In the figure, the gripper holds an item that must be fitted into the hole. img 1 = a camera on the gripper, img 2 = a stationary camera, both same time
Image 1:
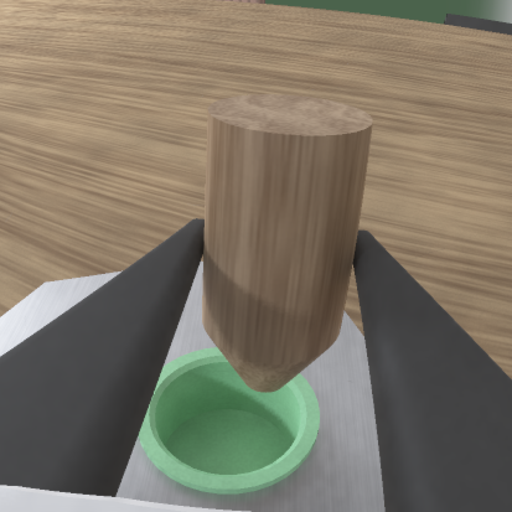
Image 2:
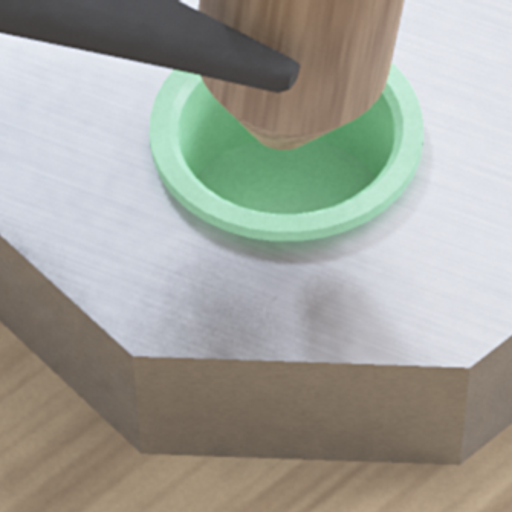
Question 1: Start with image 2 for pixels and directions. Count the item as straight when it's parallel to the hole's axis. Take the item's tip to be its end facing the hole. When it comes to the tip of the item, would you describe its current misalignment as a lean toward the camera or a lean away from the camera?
Away

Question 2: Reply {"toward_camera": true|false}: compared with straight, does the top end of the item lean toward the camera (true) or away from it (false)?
{"toward_camera": true}

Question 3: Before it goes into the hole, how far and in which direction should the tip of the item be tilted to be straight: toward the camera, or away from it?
4° toward the camera

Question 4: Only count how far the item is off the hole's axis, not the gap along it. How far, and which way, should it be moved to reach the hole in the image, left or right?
1 mm right

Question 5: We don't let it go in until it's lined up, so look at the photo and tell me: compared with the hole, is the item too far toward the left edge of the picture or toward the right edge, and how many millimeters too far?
Toward the left edge, 1 mm

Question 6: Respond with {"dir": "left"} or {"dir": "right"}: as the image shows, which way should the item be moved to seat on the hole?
{"dir": "right"}

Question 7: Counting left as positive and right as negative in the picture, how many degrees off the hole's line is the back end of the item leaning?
-6°

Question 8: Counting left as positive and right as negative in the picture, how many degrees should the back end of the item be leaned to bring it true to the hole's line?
6°

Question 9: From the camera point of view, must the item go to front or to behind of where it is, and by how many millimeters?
To behind, 8 mm

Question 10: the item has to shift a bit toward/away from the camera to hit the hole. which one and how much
away, 8 mm
